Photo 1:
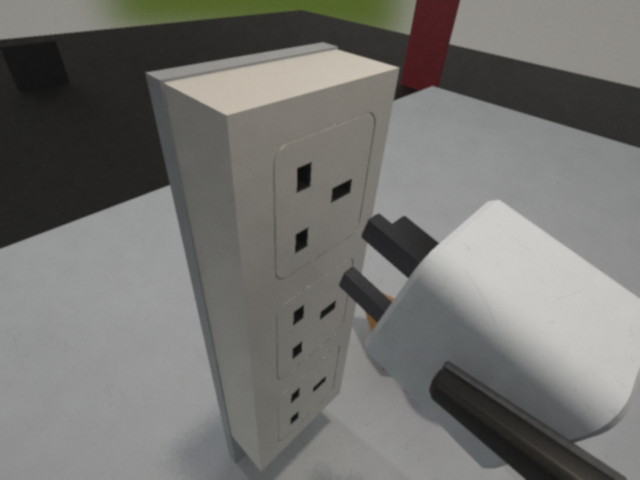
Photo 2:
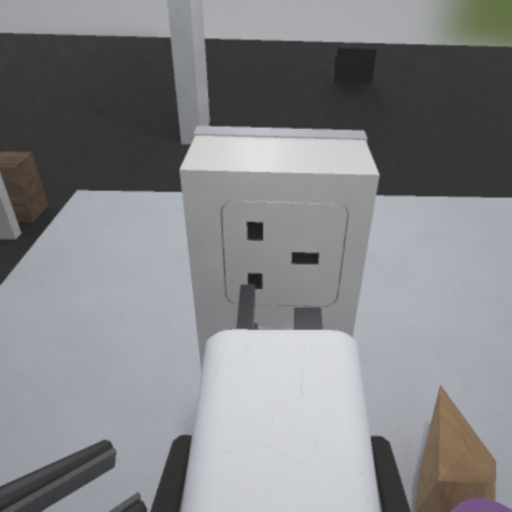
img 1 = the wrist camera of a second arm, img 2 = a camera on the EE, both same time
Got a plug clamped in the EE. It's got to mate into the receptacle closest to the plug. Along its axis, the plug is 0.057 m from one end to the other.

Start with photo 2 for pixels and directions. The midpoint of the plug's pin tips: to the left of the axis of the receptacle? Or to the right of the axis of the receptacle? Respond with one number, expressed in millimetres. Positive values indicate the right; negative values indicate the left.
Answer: 0

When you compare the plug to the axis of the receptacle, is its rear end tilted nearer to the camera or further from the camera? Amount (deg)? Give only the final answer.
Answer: Further, 13°

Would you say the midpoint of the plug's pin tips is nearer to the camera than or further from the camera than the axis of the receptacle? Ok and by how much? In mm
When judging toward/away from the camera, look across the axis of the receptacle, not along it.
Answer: Further, 2 mm

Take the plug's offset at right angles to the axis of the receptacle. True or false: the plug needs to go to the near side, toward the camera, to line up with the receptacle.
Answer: True

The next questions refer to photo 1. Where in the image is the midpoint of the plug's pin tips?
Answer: (377, 236)

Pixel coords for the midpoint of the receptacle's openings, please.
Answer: (325, 199)

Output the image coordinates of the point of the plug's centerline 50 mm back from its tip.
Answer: (537, 372)

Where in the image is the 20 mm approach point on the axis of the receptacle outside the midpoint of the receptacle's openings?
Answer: (378, 229)

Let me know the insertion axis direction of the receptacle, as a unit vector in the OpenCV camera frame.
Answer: [-0.72, -0.47, 0.51]

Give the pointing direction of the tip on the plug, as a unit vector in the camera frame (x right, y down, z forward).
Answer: [-0.69, -0.64, 0.34]

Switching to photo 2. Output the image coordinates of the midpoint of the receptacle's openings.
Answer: (283, 257)

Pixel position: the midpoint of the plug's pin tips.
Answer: (282, 309)

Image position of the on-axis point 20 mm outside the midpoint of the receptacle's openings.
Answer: (282, 303)

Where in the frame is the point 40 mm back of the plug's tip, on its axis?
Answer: (281, 475)

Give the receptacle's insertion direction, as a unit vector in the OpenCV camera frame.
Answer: [0.00, -0.48, 0.88]

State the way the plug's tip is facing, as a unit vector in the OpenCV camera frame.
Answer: [0.00, -0.67, 0.74]

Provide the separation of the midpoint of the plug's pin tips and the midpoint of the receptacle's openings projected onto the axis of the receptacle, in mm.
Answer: 20 mm

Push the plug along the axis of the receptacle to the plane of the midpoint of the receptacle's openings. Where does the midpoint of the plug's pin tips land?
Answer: (282, 262)

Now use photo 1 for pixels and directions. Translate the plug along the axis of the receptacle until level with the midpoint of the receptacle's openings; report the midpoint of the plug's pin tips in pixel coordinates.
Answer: (324, 204)

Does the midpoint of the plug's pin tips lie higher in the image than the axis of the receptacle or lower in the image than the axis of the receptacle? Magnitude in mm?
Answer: Lower, 2 mm

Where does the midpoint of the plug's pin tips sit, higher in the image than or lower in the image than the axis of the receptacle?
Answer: Lower
